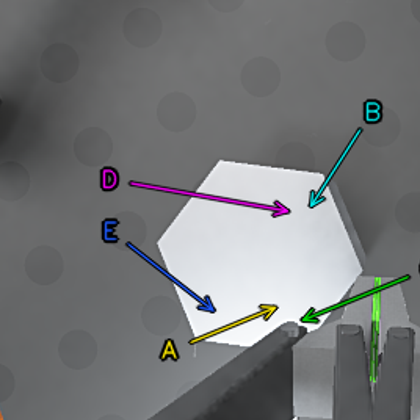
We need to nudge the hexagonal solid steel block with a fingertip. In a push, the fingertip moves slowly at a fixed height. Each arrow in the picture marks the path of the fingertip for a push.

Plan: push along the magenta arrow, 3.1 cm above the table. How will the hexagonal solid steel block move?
It slides, and turns clockwise by about 25° (seen from above).

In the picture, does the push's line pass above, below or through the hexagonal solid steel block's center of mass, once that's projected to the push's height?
Above it

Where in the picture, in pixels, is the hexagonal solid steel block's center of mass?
(274, 251)
